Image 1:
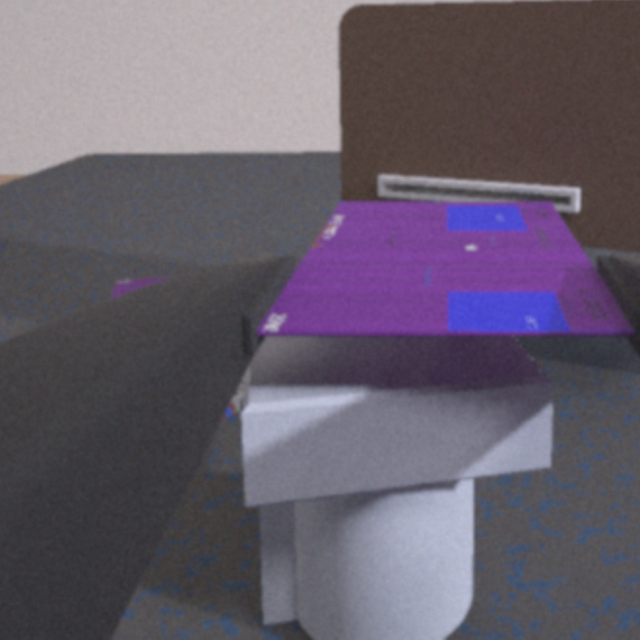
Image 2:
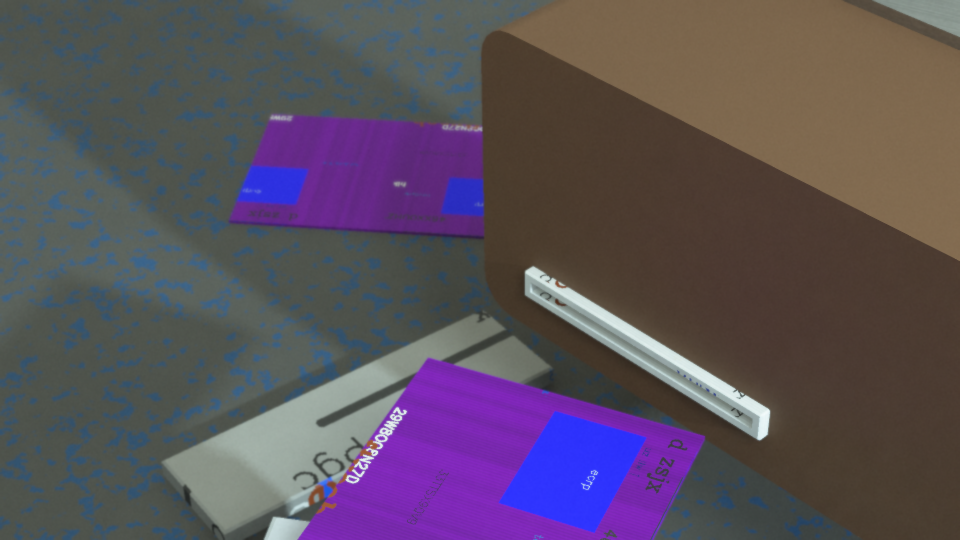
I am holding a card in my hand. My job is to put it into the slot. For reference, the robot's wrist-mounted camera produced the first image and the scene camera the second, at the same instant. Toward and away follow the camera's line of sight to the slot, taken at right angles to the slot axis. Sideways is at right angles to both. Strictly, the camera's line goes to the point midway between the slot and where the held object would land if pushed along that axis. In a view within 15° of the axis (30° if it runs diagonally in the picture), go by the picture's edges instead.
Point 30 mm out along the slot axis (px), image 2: (521, 429)
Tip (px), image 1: (446, 203)
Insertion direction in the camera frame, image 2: [0.73, -0.43, 0.54]
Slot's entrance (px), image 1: (472, 193)

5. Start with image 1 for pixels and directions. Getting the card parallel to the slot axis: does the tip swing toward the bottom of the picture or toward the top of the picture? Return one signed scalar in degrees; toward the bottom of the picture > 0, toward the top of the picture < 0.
11

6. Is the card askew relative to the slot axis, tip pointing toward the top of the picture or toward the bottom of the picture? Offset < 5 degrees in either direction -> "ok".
Up

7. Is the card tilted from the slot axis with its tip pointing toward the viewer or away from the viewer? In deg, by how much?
19 degrees away

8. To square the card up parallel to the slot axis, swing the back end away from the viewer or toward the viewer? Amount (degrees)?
19 degrees away
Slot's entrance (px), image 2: (635, 352)
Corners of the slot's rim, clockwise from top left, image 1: (383, 182), (571, 196), (570, 205), (383, 191)
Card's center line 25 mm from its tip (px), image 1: (446, 227)
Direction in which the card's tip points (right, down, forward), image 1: [0.00, -0.18, 0.98]
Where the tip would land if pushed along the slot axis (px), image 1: (471, 191)

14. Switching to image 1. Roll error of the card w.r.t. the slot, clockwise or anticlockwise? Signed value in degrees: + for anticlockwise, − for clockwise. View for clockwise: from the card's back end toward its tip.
0
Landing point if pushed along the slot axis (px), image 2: (634, 348)
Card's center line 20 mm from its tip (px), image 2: (518, 469)
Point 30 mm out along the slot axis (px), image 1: (431, 214)
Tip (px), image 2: (562, 396)
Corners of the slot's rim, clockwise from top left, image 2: (530, 282), (752, 418), (751, 429), (530, 292)

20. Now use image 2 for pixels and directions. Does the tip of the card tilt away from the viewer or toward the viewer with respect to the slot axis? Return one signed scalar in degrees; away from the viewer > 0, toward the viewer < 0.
13

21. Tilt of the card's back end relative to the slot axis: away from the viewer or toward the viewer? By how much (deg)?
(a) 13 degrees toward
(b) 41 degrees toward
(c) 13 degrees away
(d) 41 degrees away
a
